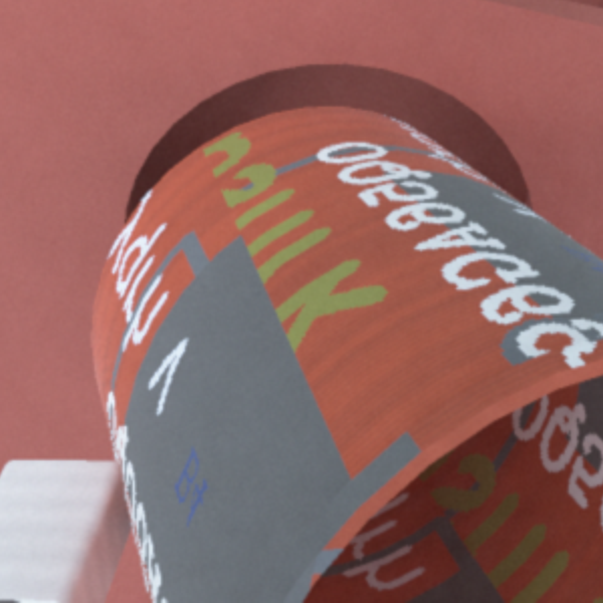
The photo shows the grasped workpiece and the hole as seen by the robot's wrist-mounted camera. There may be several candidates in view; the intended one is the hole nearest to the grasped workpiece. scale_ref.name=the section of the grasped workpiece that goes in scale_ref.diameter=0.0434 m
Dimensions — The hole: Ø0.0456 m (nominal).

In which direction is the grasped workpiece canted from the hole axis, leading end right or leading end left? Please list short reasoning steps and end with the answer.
Leading end at [305, 305]
30 mm back along its center line: [420, 470]
If it were straight, that would be at [295, 551]
The difference has a component of 122.4 px right
At about 12.38 px/mm, that's 122.4 / 12.38 = 9.9 mm
Its rear end leans asin(9.9 / 30) = 19° that way, so its leading end points left
Answer: left

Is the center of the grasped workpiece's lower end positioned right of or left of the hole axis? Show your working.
Leading end at [305, 305], hole at [331, 243]
Gap along the axis ≈ 9.1 mm
Pushed straight in, it lands at [307, 252]
Its miss has a component of 24.0 px left
Scale that way ≈ 8.99 px/mm
Offset = 24.0 / 8.99 = 2.7 mm
Answer: left

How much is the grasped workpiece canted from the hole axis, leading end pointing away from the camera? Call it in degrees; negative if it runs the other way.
13

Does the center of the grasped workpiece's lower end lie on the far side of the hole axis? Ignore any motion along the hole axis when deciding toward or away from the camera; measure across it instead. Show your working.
Leading end at [305, 305], hole at [331, 243]
Gap along the axis ≈ 9.1 mm
Pushed straight in, it lands at [307, 252]
Its miss has a component of 8.2 px away from the camera
Scale that way ≈ 7.31 px/mm
Offset = 8.2 / 7.31 = 1.1 mm
Answer: yes
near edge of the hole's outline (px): [337, 63]
